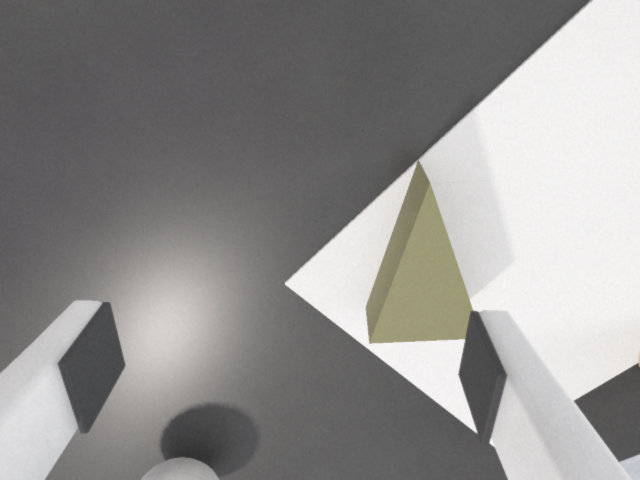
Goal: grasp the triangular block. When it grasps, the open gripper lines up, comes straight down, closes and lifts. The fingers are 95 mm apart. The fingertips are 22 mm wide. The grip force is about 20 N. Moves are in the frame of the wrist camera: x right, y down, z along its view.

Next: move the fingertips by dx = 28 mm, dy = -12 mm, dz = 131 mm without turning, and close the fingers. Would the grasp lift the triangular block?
No.

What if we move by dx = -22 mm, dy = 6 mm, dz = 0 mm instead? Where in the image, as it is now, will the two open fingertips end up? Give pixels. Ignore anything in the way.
(41, 357) and (384, 366)

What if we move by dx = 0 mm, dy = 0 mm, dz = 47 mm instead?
(172, 309) and (424, 315)

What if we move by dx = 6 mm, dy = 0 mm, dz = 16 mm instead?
(161, 325) and (467, 332)
